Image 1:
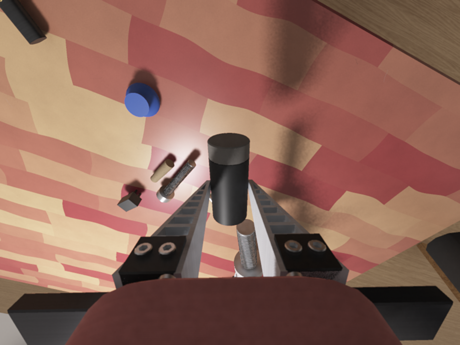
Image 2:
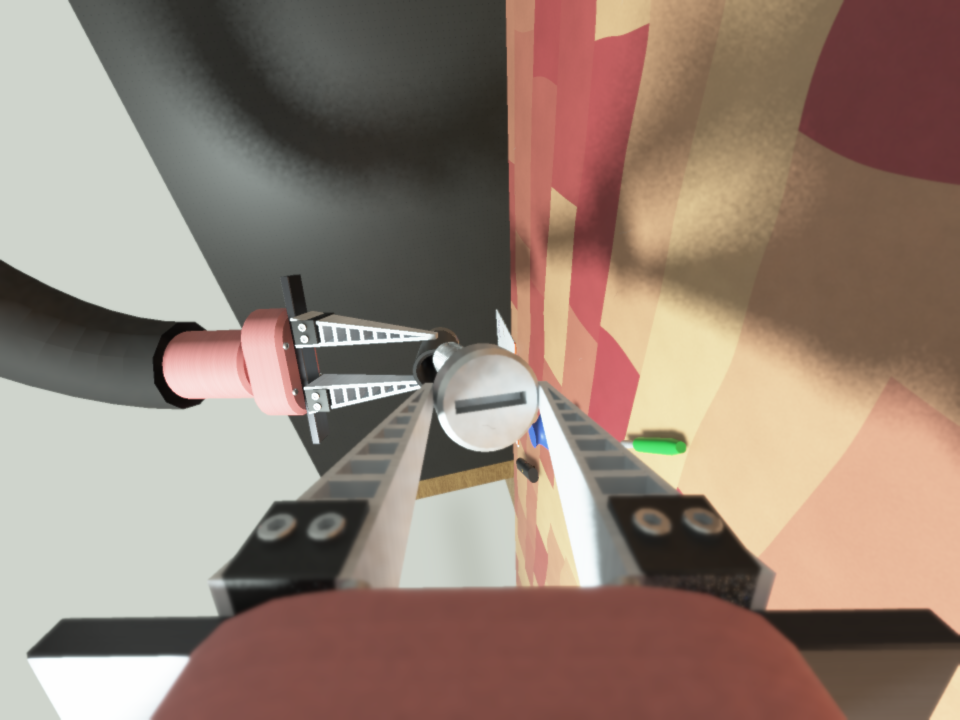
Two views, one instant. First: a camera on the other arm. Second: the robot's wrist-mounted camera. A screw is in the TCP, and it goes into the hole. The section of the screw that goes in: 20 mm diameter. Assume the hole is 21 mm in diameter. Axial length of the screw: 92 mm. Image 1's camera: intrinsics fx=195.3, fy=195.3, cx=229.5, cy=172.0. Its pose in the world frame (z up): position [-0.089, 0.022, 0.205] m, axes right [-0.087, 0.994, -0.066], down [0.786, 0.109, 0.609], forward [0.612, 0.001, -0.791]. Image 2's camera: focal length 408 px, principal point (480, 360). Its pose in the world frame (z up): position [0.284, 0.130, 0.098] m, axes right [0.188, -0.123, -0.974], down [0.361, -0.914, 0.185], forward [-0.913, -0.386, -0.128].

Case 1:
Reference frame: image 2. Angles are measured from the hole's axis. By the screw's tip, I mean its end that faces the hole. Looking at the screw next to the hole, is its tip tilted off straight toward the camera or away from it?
Its tip is tilted off away from the camera.
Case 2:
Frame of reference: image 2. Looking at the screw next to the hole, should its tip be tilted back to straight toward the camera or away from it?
Its tip should be tilted back toward the camera.
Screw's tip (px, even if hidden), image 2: (450, 358)
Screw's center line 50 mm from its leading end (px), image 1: (248, 251)
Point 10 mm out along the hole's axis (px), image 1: (229, 222)
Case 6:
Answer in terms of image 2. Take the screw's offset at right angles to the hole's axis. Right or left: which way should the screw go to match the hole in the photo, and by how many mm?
Left, 7 mm
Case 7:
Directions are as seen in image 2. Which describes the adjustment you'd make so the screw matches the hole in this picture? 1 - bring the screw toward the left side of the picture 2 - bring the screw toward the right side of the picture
1
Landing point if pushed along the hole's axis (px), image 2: (451, 346)
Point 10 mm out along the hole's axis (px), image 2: (434, 376)
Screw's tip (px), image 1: (245, 226)
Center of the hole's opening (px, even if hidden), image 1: (229, 213)
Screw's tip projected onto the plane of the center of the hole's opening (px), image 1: (246, 205)
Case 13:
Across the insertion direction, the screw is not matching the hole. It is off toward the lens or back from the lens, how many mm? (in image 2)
Toward the lens, 18 mm.
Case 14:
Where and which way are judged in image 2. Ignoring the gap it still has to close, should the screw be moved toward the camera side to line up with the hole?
No
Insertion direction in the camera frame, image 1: [-0.01, -0.87, -0.50]
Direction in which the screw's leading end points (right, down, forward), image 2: [-0.23, -0.17, 0.96]
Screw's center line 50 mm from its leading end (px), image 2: (467, 377)
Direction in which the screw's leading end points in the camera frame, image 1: [-0.10, -0.75, -0.66]
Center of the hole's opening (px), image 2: (435, 371)
